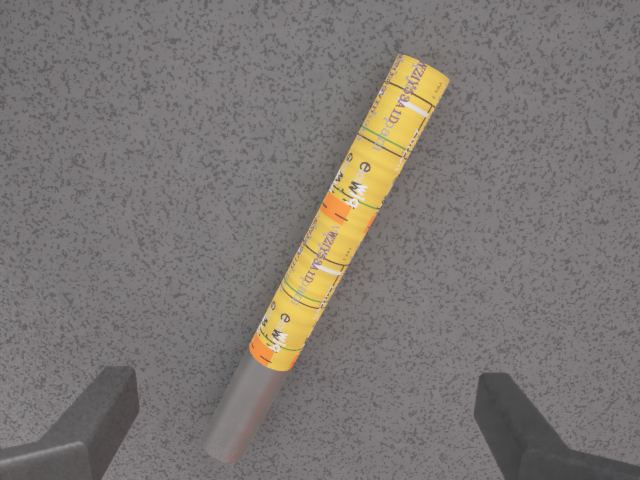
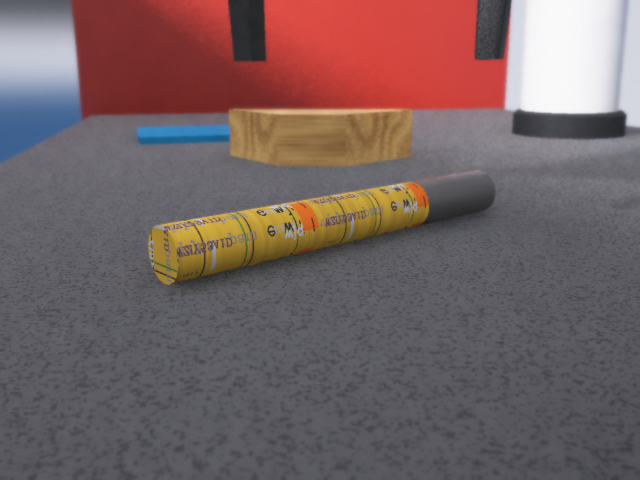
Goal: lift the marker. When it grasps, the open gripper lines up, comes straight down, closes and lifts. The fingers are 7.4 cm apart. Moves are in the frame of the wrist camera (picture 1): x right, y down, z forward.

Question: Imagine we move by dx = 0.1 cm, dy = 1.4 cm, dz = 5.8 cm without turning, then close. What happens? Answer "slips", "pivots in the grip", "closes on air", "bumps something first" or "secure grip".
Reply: secure grip

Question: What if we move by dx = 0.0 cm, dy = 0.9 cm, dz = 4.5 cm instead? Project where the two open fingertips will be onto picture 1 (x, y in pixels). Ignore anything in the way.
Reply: (193, 374) and (429, 378)

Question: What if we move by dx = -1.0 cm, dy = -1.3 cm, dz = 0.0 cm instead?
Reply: (92, 329) and (431, 335)

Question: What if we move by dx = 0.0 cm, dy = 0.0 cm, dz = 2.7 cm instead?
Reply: (175, 359) and (443, 364)

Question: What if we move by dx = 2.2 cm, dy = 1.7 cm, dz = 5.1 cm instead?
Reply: (267, 392) and (492, 396)

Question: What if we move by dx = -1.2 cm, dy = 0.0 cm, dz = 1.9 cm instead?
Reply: (120, 368) and (407, 373)
